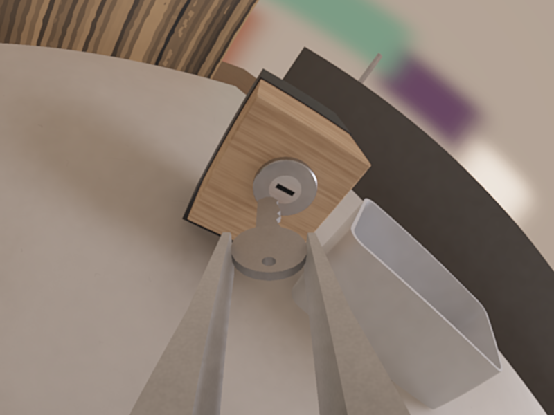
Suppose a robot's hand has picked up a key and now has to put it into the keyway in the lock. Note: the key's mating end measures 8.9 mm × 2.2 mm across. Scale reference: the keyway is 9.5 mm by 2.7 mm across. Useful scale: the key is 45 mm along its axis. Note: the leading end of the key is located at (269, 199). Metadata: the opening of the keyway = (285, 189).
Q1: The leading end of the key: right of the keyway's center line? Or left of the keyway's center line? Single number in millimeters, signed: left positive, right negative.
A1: 7

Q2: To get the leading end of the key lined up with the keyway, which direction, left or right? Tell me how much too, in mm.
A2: 7 mm right

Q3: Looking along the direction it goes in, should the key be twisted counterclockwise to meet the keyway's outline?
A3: No.

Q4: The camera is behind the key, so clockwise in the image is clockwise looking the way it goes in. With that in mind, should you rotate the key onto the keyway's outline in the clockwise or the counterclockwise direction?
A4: Rotate it in the clockwise direction.

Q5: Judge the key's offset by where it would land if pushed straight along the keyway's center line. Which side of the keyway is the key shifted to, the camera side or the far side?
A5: The camera side, 5 mm.

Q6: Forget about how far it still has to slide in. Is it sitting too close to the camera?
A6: Yes

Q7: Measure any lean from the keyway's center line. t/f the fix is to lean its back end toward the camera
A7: false

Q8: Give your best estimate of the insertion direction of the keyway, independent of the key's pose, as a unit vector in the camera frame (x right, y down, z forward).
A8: [-0.02, -0.55, 0.83]

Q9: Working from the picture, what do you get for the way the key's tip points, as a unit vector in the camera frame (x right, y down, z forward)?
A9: [-0.02, -0.49, 0.87]

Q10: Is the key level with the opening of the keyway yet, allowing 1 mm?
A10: no

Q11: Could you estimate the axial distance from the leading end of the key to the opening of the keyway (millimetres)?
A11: 16

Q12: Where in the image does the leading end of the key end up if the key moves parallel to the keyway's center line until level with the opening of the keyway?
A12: (269, 180)

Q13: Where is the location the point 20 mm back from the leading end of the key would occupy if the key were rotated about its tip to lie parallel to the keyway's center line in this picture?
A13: (268, 230)
